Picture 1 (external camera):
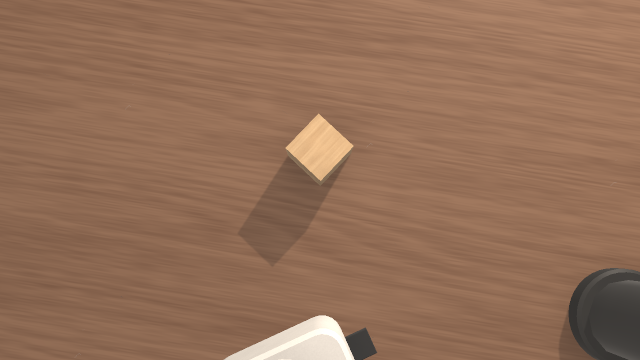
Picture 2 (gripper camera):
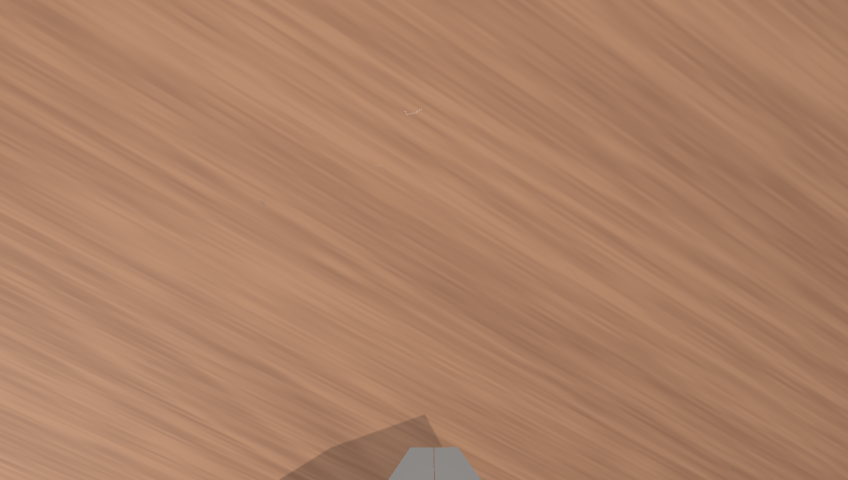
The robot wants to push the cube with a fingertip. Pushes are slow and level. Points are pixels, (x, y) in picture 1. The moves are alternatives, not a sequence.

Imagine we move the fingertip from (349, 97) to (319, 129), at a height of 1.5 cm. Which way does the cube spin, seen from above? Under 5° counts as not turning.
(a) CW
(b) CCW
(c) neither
b

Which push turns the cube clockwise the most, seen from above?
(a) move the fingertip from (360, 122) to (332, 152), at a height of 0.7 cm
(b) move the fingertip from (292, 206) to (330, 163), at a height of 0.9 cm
(a)

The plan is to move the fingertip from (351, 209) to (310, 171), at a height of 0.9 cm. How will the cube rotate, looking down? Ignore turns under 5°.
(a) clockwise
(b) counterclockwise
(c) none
a

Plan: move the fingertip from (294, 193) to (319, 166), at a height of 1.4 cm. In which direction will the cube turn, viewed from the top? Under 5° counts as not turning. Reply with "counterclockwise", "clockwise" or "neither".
counterclockwise

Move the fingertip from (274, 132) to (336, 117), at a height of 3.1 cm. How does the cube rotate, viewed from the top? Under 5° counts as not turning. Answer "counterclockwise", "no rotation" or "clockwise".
clockwise

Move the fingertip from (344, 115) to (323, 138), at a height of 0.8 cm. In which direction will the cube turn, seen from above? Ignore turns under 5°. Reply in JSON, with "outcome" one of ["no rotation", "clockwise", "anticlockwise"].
{"outcome": "anticlockwise"}
